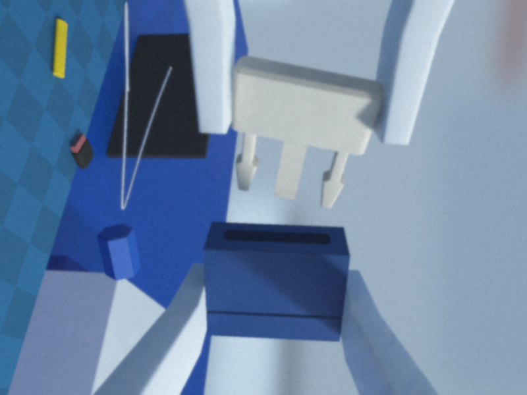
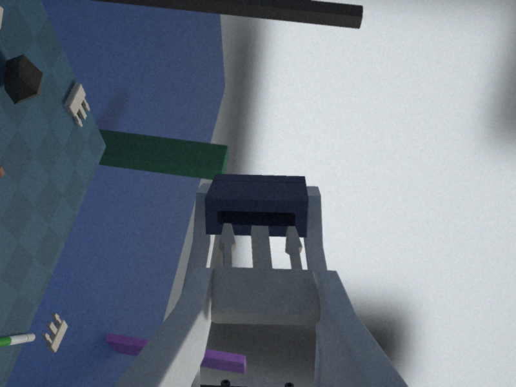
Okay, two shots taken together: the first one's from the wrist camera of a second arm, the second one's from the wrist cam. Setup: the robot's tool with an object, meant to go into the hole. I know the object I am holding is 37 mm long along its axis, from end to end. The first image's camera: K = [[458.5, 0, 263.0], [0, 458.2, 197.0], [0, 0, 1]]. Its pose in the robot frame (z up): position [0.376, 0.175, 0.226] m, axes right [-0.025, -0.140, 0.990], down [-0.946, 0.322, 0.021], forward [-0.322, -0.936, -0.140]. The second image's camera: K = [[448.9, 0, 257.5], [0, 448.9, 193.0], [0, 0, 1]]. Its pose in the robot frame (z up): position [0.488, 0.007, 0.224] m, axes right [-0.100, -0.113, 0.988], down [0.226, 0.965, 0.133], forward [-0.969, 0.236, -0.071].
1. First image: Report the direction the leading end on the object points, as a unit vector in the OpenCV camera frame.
[-0.11, 0.68, 0.72]

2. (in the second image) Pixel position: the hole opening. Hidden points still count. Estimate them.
(256, 218)

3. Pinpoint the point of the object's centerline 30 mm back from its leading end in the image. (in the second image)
(265, 298)

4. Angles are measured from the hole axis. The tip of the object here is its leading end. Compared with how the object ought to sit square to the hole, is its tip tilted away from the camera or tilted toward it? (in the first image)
Away from the camera

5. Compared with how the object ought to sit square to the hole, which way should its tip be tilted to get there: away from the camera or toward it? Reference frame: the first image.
Toward it

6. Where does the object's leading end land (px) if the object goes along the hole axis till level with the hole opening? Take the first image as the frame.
(283, 234)

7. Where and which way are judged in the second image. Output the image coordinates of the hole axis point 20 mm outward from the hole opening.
(253, 242)

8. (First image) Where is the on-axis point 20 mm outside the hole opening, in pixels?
(279, 171)

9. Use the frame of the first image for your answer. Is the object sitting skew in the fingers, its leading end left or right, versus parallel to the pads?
left

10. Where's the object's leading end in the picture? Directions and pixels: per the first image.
(285, 193)

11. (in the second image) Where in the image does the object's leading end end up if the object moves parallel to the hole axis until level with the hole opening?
(260, 214)

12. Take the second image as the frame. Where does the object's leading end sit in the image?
(259, 229)

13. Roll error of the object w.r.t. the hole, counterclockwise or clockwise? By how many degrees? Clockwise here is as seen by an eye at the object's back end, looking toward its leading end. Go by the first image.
clockwise, 6.2°

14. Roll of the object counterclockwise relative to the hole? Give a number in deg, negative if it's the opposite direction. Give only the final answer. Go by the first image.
-6.2

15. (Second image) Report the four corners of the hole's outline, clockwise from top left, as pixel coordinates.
(217, 210), (295, 212), (295, 226), (217, 224)

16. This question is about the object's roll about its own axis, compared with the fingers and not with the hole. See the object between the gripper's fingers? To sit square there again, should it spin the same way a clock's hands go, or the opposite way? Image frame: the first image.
It should spin the opposite way to a clock's hands, by 6.8°.

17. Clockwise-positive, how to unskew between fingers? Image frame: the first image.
-6.8°

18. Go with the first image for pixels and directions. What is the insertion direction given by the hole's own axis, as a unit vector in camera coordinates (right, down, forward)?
[-0.02, 0.90, 0.44]

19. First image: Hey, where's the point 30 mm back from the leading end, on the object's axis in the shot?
(304, 102)

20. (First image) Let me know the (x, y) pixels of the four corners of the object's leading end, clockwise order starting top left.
(241, 179), (331, 197), (330, 208), (237, 189)

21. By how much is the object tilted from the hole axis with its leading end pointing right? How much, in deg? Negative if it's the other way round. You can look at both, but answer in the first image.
-6.3

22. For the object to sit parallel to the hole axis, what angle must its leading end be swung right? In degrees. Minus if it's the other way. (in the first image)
6.3

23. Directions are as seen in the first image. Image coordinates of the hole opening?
(276, 236)

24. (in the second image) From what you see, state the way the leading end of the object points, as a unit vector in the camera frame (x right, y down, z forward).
[-0.06, -0.65, 0.76]

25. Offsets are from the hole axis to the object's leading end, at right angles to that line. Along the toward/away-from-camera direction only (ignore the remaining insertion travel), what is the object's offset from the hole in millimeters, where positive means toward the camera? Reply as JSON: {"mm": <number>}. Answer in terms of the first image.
{"mm": -2}

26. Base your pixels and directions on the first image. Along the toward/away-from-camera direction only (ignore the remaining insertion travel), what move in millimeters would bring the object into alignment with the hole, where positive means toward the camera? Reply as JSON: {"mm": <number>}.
{"mm": 2}
